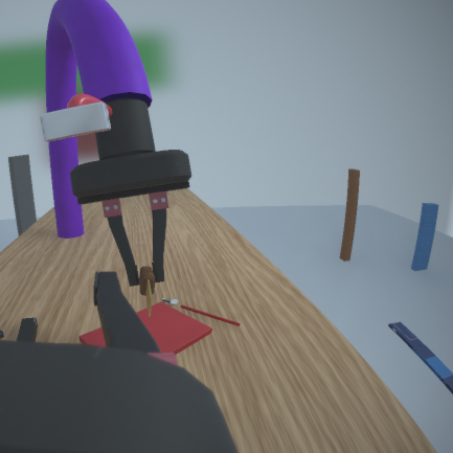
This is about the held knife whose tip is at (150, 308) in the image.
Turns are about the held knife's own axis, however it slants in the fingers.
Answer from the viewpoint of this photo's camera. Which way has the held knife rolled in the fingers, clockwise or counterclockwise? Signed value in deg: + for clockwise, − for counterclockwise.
13

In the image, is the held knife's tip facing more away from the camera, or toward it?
Toward

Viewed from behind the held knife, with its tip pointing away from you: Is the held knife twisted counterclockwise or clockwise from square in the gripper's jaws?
Counterclockwise

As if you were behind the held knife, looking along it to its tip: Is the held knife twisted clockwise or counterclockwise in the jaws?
Counterclockwise
